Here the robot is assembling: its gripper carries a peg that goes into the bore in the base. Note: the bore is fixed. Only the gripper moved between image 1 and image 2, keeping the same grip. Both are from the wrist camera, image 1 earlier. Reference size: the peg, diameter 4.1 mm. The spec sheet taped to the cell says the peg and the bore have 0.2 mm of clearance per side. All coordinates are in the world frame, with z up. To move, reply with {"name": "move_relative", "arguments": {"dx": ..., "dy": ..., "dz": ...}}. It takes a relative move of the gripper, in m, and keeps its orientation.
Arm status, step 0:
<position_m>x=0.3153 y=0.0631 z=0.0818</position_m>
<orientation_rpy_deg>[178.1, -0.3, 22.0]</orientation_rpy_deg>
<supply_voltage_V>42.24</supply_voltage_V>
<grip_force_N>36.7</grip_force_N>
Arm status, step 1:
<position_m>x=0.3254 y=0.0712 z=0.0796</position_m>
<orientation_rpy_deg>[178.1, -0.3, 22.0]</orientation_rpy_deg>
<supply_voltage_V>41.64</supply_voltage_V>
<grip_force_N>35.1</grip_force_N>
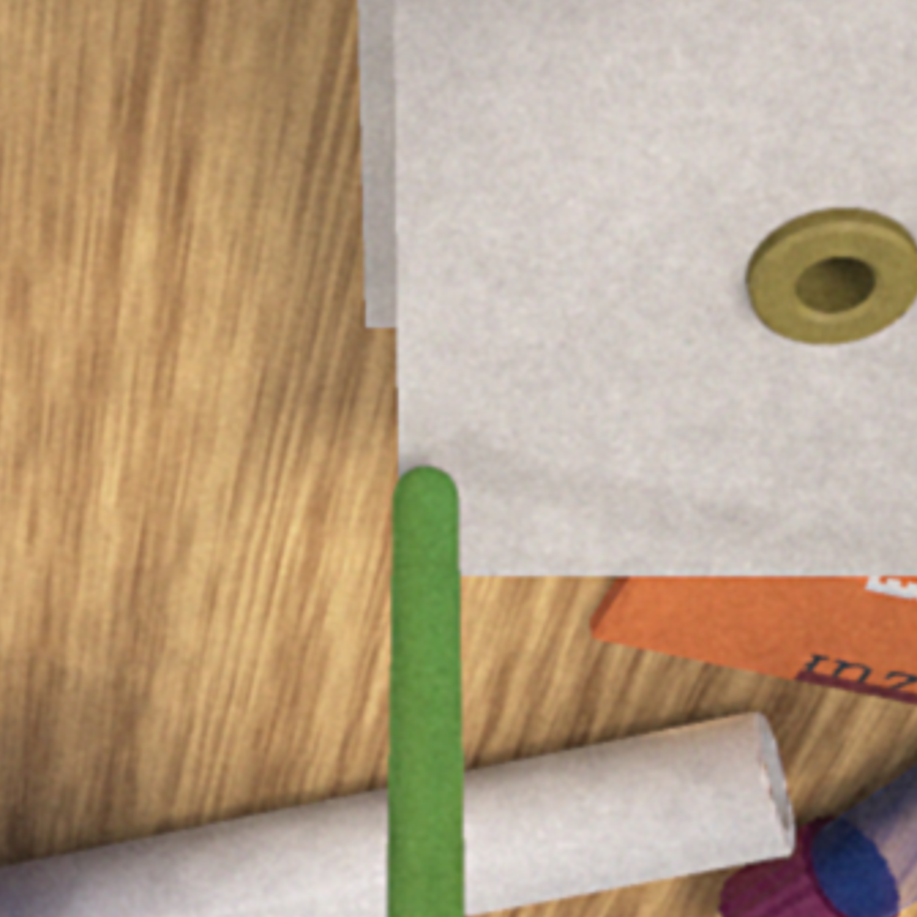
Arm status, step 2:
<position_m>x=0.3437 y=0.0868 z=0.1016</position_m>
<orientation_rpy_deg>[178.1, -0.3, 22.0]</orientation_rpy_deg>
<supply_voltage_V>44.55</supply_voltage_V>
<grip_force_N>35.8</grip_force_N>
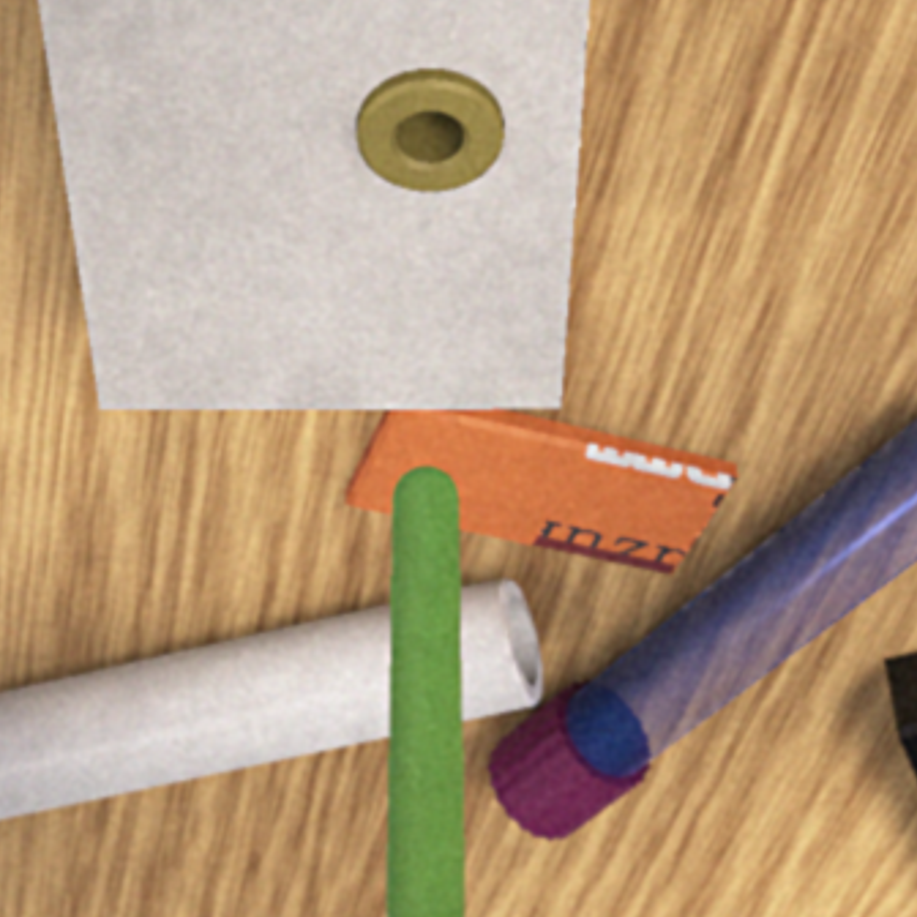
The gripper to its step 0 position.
{"name": "move_relative", "arguments": {"dx": -0.0284, "dy": -0.0237, "dz": -0.0198}}
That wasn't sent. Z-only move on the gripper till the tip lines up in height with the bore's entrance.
{"name": "move_relative", "arguments": {"dx": 0.0000, "dy": 0.0000, "dz": -0.0222}}
